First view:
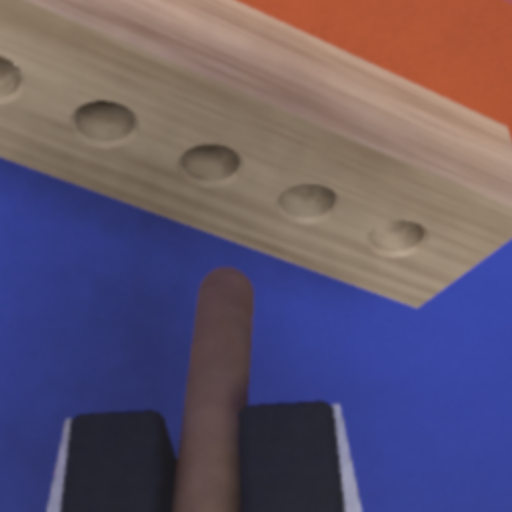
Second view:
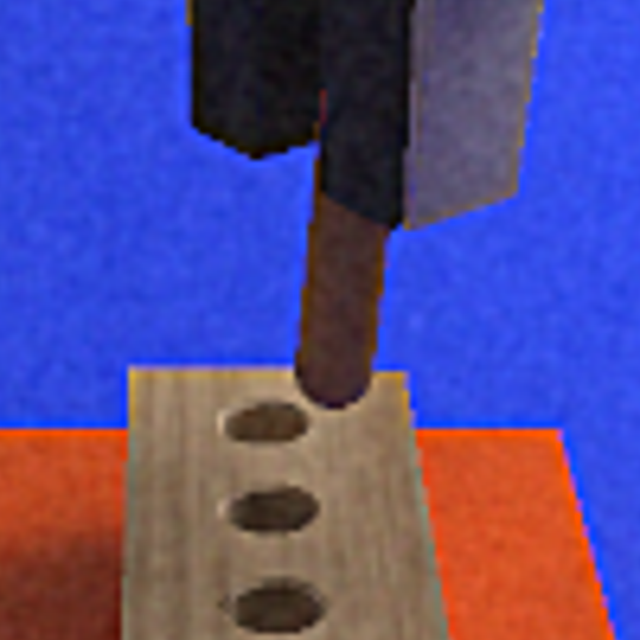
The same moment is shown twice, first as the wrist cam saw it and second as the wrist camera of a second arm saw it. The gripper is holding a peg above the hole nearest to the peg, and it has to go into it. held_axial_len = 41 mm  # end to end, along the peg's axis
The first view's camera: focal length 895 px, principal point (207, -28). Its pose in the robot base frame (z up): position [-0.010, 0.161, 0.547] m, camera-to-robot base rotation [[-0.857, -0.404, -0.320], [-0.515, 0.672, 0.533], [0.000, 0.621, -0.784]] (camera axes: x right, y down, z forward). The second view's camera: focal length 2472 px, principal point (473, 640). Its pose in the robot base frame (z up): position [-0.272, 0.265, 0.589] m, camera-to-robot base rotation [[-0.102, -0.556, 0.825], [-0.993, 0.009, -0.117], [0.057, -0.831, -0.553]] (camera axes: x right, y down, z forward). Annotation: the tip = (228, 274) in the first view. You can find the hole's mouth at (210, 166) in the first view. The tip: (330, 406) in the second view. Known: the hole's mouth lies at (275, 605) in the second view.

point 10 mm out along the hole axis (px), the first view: (210, 219)
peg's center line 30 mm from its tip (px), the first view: (207, 496)
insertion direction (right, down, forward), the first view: [0.00, -0.62, 0.78]
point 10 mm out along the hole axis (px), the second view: (277, 517)
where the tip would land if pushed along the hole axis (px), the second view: (324, 603)
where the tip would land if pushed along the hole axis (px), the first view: (225, 148)
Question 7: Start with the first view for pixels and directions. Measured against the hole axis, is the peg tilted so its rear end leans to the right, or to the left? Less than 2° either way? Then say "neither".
left
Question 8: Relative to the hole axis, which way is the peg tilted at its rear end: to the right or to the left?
left
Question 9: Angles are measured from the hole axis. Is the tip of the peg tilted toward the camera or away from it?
away
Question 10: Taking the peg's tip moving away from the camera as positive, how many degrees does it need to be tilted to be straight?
-8.9°
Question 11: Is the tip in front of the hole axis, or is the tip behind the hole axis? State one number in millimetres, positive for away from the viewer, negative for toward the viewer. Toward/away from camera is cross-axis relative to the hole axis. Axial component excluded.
-4.2
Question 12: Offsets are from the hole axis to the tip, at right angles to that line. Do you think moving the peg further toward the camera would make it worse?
Yes
